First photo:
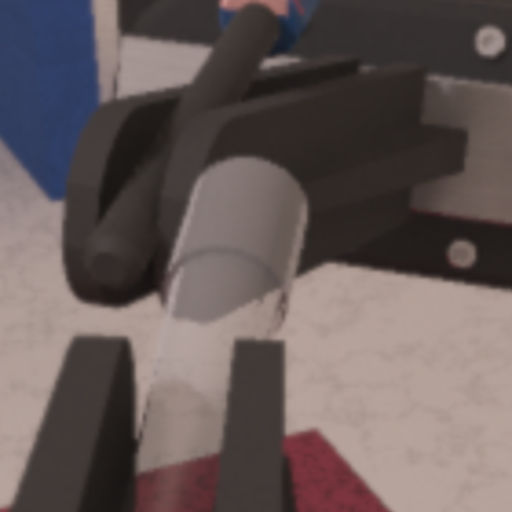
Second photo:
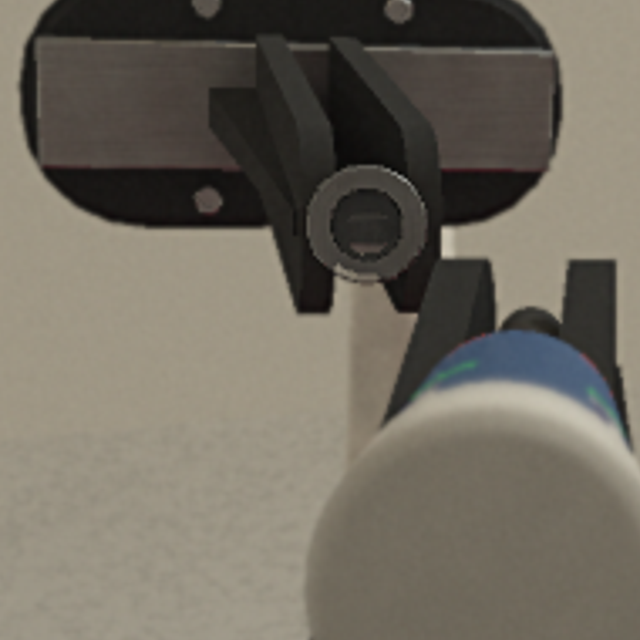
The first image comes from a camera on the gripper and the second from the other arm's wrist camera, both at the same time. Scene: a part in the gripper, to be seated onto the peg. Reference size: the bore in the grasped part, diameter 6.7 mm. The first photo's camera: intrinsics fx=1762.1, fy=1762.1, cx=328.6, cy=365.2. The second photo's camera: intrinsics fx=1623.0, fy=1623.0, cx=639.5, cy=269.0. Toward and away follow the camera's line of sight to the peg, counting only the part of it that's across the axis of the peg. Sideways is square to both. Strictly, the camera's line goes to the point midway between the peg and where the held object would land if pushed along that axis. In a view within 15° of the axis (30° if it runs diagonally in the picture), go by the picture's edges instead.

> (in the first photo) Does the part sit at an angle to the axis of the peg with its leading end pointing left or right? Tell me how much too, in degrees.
6° left
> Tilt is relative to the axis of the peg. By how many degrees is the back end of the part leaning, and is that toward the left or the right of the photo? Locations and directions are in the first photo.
6°, toward the right.
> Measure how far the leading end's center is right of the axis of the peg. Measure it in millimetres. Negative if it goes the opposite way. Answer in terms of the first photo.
8.9
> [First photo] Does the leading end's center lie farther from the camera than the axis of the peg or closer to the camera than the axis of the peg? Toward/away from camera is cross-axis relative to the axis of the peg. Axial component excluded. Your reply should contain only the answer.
closer
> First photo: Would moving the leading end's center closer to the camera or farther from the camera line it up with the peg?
farther
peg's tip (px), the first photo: x=108, y=268
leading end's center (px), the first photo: x=249, y=206
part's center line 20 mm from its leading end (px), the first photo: x=217, y=327
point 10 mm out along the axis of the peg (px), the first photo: x=76, y=321
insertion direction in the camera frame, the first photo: [0.21, -0.55, 0.80]
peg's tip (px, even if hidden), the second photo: x=531, y=339
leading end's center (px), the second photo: x=367, y=224
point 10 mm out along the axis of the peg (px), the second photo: x=532, y=331
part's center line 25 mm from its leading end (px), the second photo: x=367, y=228
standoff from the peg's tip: 2.1 mm
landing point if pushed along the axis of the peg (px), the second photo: x=364, y=224
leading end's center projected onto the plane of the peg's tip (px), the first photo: x=255, y=195
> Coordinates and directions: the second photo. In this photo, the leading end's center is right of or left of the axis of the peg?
left
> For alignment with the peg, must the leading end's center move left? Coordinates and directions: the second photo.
no
